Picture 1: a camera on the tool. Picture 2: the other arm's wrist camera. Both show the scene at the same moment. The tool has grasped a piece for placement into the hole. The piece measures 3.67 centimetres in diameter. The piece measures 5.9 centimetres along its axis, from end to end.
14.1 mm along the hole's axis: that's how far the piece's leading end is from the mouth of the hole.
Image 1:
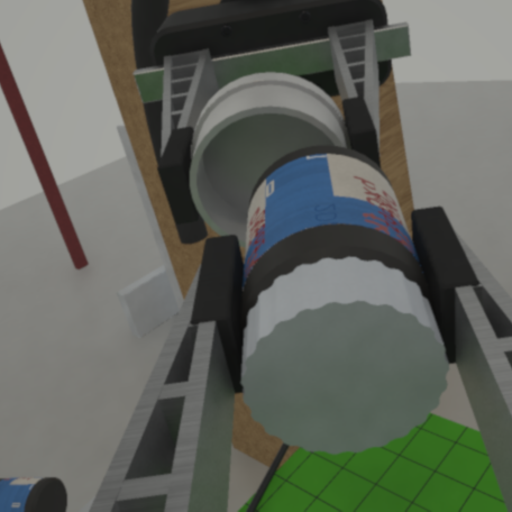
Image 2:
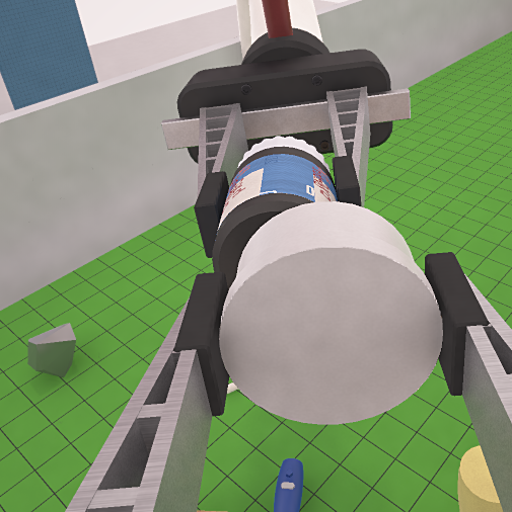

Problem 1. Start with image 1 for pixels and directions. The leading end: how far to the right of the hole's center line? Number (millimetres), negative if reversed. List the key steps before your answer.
Leading end at (322, 209), hole at (272, 183)
Gap along the axis ≈ 14.1 mm
Pushed straight in, it lands at (318, 183)
Its miss has a component of 46.5 px right
Scale that way ≈ 3.7 px/mm
Offset = 46.5 / 3.7 = 12.6 mm
So: +12.6

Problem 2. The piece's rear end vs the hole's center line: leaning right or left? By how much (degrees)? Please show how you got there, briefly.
Leading end at (322, 209)
50 mm back along its center line: (340, 345)
If it were straight, that would be at (340, 345)
The difference has a component of 0.0 px right
At about 5.53 px/mm, that's 0.0 / 5.53 = 0.0 mm
Its rear end leans asin(0.0 / 50) = 0° that way
So: 0°

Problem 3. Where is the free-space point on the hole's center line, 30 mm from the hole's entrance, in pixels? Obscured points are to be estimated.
(271, 243)

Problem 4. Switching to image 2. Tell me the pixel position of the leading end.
(279, 265)

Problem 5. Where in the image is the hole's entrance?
(326, 282)

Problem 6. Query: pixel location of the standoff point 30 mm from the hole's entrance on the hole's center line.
(321, 227)

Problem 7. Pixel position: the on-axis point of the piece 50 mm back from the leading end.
(283, 192)

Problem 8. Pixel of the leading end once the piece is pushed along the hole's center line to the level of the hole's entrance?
(277, 294)
